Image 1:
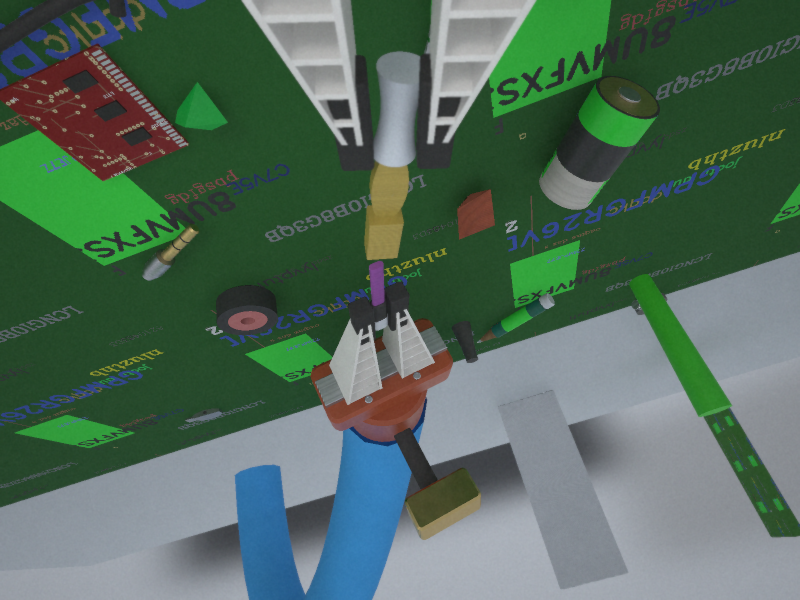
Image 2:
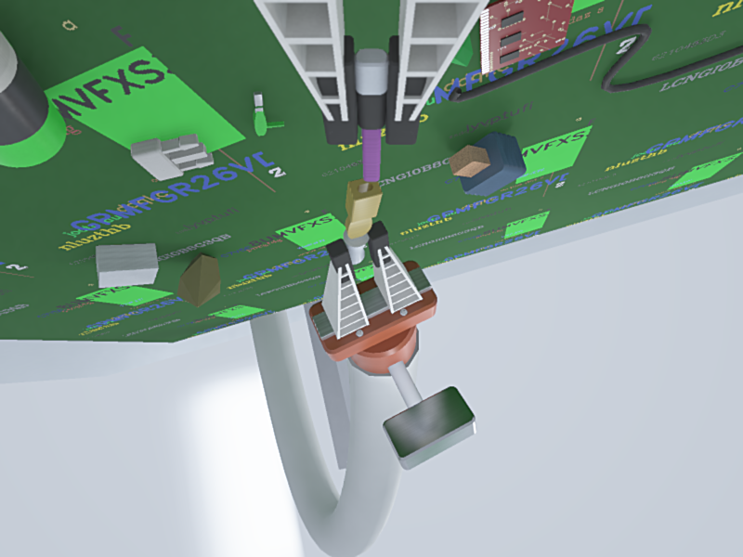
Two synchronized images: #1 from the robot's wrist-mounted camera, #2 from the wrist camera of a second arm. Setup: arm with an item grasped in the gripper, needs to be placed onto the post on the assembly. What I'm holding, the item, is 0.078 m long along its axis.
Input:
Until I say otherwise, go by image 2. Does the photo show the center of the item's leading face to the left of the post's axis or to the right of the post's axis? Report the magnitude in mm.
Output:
2.5 mm left

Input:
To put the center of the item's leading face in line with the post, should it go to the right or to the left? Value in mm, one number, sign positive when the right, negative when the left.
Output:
+2.5

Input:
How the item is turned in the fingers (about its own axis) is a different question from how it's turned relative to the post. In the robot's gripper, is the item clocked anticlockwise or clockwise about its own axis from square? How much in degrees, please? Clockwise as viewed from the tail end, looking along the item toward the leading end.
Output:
8° anticlockwise

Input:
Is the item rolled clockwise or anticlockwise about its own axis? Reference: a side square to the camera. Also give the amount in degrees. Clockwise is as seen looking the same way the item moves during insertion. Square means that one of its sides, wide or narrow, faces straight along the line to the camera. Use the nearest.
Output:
27° clockwise

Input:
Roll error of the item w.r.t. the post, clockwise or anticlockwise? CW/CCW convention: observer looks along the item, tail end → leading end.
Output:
Clockwise

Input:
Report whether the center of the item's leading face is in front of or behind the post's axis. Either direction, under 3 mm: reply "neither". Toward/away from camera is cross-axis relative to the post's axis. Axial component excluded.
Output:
neither

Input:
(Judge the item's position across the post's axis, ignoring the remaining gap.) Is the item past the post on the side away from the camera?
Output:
Yes

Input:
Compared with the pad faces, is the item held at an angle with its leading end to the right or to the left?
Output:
Right
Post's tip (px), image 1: [376, 265]
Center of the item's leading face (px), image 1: [380, 249]
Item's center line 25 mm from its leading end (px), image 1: [386, 208]
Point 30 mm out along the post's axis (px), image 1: [373, 221]
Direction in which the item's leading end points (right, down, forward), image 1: [-0.11, 0.49, 0.87]
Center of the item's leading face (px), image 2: [365, 187]
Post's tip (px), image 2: [371, 177]
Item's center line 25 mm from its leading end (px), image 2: [360, 214]
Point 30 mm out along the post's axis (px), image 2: [371, 211]
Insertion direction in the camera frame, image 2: [0.00, -0.29, -0.96]
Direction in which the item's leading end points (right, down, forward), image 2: [0.10, -0.29, -0.95]
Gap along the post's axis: 9.0 mm
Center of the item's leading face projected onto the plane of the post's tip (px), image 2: [364, 176]
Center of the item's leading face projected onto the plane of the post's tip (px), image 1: [381, 261]
